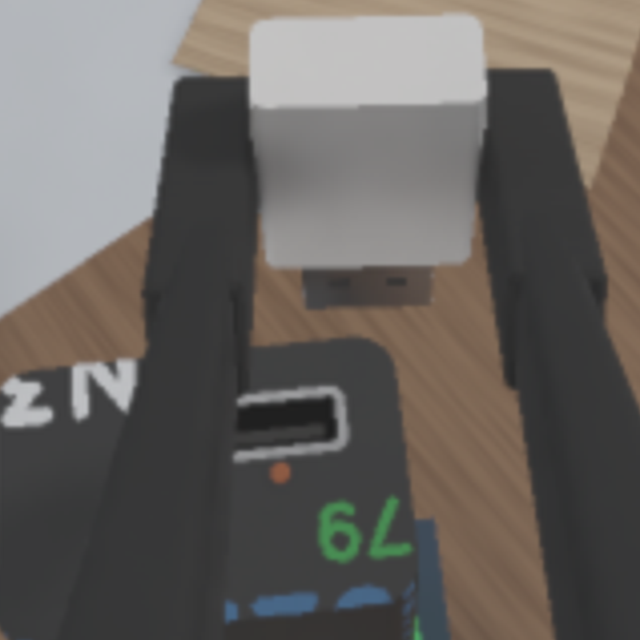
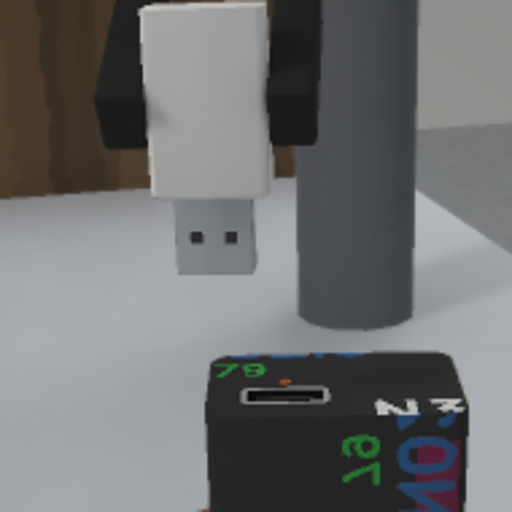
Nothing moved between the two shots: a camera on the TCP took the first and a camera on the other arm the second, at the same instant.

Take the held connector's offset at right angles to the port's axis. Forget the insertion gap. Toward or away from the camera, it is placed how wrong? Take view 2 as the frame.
Too much toward the camera
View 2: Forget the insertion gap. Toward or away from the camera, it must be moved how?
Away from the camera
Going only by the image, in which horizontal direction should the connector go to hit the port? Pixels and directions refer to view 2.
Rightward
